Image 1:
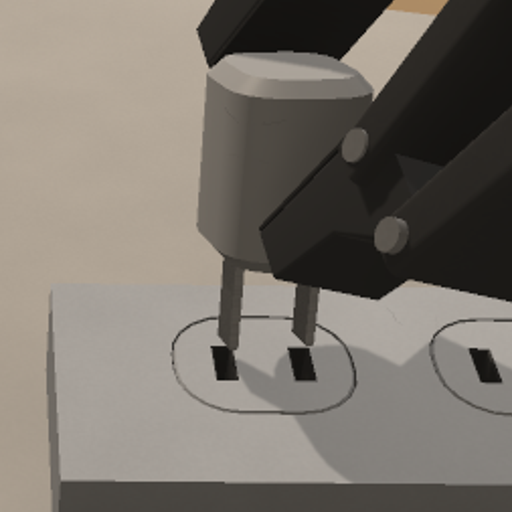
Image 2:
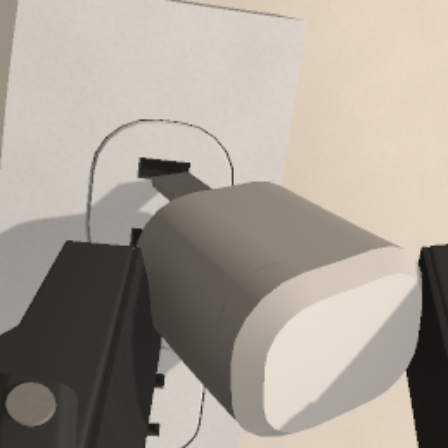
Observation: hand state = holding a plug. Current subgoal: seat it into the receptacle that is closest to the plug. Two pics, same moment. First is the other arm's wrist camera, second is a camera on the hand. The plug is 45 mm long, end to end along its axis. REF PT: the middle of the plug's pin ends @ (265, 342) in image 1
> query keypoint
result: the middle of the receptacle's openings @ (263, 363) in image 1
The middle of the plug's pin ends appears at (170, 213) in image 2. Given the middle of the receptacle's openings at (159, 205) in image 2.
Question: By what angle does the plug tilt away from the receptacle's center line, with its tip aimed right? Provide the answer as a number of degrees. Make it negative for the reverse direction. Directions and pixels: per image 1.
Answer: 5
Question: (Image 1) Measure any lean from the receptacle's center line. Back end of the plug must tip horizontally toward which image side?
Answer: Right
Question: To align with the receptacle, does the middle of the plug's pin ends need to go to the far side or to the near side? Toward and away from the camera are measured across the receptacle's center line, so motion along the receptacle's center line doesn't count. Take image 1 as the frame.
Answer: near side
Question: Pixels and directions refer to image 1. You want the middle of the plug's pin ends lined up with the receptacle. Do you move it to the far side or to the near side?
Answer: near side
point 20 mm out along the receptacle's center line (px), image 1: (281, 267)
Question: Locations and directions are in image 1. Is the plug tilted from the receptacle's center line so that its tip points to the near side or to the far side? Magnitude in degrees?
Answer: 19 deg to the near side
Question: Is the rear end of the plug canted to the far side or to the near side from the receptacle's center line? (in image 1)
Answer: far side
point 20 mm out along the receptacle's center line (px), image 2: (169, 255)
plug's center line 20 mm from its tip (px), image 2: (231, 265)
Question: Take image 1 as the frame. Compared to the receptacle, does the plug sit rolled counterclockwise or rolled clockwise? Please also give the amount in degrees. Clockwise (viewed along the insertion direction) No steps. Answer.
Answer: 8 deg counterclockwise
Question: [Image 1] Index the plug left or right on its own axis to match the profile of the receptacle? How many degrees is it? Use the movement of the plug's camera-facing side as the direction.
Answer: 8 deg left
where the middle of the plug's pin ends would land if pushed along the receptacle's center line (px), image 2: (168, 206)
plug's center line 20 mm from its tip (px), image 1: (275, 224)
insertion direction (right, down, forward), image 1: [-0.02, 0.74, 0.67]
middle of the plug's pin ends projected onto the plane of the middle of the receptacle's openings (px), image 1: (262, 357)
